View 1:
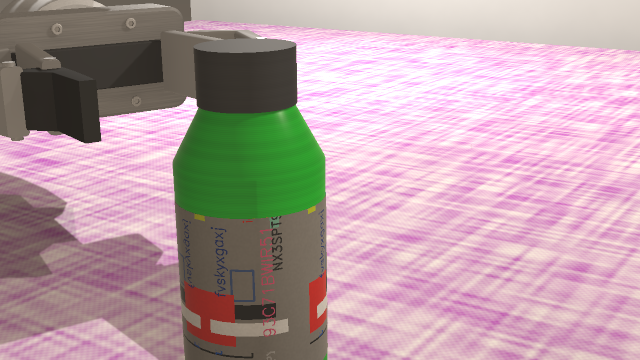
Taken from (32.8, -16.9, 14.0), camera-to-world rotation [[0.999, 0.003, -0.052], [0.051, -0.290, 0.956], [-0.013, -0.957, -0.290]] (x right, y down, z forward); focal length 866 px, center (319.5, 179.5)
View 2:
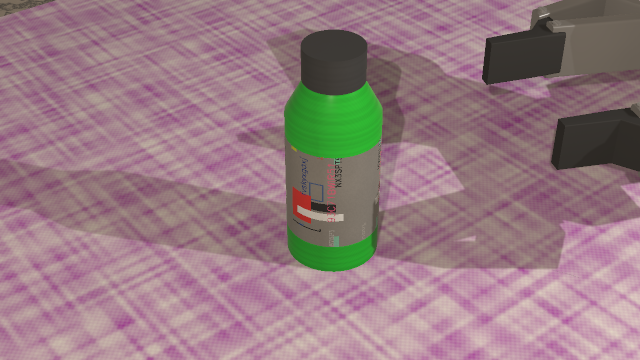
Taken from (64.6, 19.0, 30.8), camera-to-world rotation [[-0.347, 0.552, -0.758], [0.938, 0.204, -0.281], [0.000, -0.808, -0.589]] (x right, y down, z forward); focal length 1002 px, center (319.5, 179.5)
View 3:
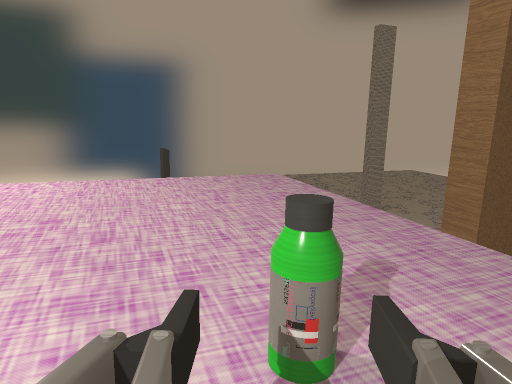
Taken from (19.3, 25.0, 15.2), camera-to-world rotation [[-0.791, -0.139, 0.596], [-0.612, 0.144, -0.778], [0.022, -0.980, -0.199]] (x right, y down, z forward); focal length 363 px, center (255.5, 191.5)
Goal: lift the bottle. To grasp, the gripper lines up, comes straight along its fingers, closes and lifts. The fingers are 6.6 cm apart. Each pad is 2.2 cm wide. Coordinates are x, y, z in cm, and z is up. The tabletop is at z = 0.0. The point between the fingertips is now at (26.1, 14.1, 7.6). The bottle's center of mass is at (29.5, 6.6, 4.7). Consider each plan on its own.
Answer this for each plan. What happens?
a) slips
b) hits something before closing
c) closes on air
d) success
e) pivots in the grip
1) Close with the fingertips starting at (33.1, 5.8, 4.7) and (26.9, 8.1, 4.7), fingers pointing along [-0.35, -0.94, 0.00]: d
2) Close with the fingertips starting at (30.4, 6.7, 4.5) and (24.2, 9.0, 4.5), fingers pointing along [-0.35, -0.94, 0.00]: b
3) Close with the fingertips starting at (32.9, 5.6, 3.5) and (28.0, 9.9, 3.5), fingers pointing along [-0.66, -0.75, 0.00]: a
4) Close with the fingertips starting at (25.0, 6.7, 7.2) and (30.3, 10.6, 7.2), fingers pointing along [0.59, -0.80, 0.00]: c
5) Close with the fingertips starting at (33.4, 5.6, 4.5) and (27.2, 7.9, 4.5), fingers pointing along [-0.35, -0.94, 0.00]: d
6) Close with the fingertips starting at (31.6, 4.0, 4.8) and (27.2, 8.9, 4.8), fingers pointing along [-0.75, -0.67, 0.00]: d
